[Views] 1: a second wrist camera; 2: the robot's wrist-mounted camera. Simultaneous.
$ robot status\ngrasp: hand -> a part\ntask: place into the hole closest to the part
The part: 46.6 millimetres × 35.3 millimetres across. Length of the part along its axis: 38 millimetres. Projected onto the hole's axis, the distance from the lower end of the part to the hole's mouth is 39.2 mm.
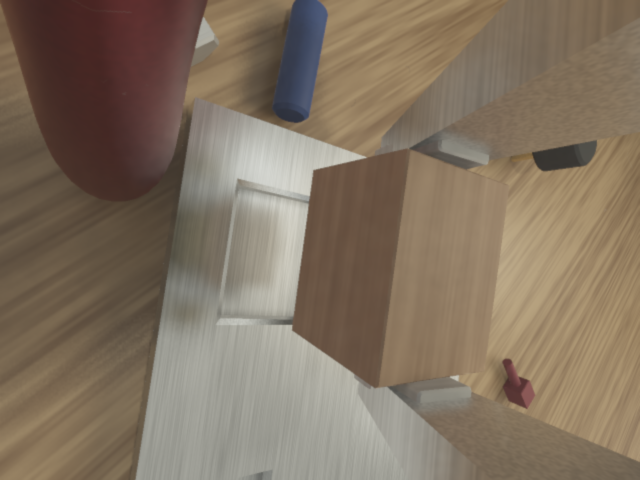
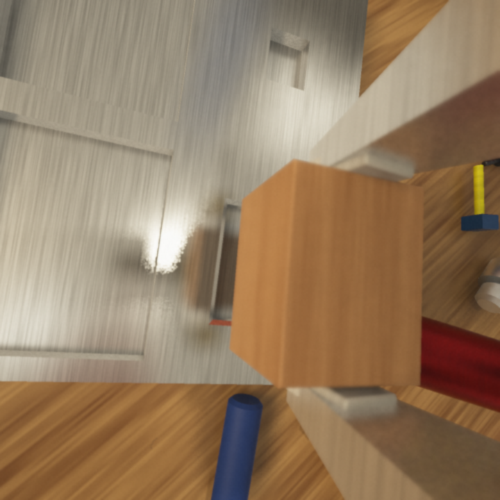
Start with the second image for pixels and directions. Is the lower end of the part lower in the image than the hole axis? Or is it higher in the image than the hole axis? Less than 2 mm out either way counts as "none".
Lower
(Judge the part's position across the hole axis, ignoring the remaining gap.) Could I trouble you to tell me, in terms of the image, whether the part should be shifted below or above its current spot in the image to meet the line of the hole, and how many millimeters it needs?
Above, 4 mm
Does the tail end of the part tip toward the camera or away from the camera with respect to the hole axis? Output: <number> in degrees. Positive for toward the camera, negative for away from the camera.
-1
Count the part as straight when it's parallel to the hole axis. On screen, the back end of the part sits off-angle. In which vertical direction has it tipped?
Up
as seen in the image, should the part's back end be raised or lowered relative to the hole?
it should be lowered.
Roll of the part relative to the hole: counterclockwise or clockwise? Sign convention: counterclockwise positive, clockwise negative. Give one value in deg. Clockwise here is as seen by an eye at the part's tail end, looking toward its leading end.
1
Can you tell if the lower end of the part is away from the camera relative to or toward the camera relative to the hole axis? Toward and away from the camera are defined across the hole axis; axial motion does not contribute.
Toward
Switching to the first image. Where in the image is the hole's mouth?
[279, 257]
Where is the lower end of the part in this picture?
[350, 255]
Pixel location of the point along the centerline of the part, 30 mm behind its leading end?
[425, 269]
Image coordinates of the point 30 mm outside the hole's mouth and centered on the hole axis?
[317, 263]
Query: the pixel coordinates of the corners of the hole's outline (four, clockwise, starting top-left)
[241, 184], [328, 204], [313, 320], [221, 319]
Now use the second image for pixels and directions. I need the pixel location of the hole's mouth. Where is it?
[263, 266]
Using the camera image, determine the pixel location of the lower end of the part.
[286, 277]
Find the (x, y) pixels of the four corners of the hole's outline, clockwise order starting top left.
[228, 203], [309, 218], [297, 326], [213, 320]
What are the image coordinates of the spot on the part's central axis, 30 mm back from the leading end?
[340, 276]
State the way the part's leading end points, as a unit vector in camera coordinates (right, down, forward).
[-0.32, 0.08, 0.94]
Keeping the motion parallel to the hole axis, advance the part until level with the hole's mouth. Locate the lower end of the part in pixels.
[250, 273]
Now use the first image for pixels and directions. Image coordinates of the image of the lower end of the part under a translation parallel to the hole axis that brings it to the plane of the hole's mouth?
[294, 249]
